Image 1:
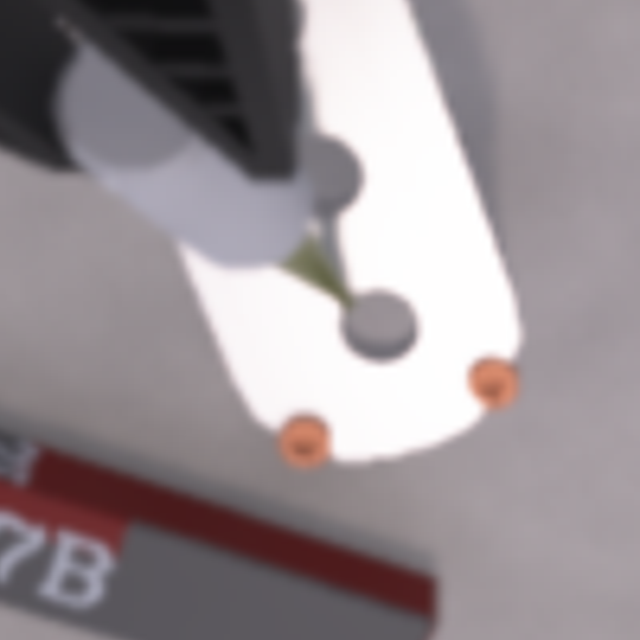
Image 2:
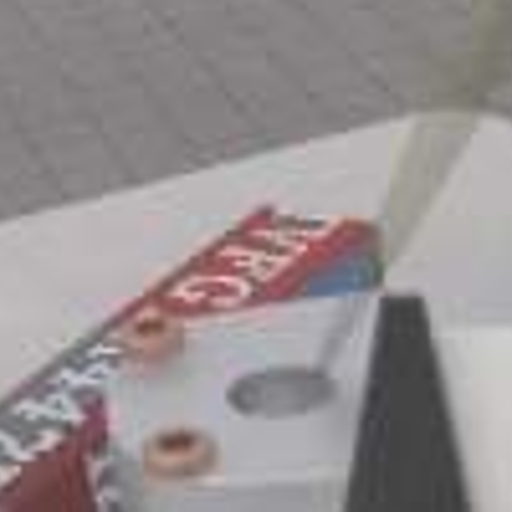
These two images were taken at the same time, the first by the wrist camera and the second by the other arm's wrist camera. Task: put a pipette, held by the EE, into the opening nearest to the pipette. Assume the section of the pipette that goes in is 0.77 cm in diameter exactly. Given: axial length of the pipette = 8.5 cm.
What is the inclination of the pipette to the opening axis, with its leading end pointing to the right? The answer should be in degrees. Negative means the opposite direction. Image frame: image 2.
-30

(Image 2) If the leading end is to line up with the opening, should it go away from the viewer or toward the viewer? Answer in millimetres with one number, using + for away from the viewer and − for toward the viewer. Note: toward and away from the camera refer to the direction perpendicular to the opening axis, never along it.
-2.6

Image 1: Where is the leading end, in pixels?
[349, 303]

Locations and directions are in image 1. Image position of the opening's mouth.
[380, 326]

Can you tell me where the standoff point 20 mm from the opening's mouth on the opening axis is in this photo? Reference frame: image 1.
[375, 388]

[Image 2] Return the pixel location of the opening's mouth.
[281, 391]

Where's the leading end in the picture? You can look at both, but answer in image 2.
[320, 369]

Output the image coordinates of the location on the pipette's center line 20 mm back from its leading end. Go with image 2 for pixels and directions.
[417, 179]

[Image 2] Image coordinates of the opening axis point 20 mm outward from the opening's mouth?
[258, 188]

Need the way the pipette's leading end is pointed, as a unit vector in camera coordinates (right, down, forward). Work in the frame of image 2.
[-0.36, 0.85, 0.38]

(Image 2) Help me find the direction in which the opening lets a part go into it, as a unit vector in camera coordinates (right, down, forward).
[0.16, 0.91, 0.38]

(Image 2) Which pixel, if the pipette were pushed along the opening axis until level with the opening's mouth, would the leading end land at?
[320, 374]

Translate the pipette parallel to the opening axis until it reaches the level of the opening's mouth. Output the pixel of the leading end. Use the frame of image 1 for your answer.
[349, 301]
